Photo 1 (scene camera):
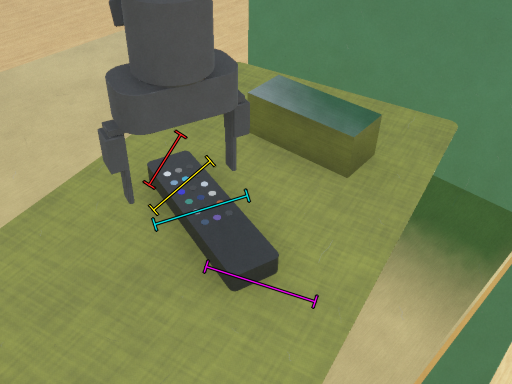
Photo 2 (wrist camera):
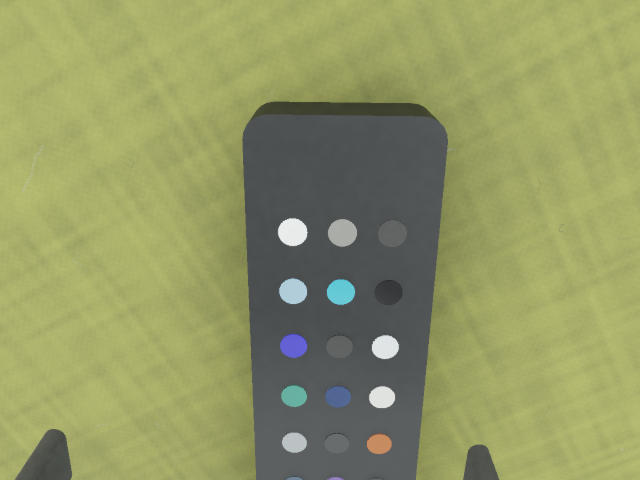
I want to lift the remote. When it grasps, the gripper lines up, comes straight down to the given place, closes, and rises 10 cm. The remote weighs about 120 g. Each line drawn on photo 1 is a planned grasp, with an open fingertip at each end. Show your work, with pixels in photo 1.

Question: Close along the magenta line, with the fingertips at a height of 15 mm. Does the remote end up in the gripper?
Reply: Open fingertips: (206, 266) and (315, 301)
Way in: clear.
The fingers overlap it by 4 mm from their tips.
They only catch its edge, so the first finger pushes it aside.
Answer: No.
